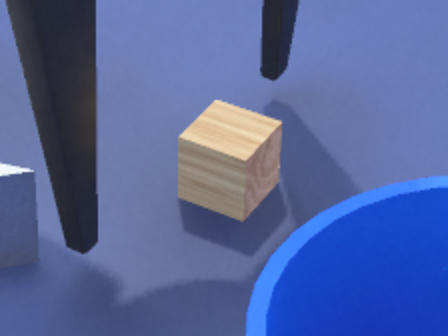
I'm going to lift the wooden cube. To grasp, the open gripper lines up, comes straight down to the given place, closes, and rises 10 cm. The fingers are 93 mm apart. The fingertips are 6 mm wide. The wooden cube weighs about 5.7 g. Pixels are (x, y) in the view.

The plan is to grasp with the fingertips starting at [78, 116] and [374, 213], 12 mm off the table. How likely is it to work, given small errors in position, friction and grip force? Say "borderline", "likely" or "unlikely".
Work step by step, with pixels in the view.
Way in: clear.
The fingers overlap it by 10 mm from their tips.
Width at the pads: 20 mm
Once gripped, the pads press on it head-on.
Weight: about 5.7 g
Center of mass: [229, 159], 4 mm horizontally from the middle of where it's gripped
The pads can hold that.
Answer: likely
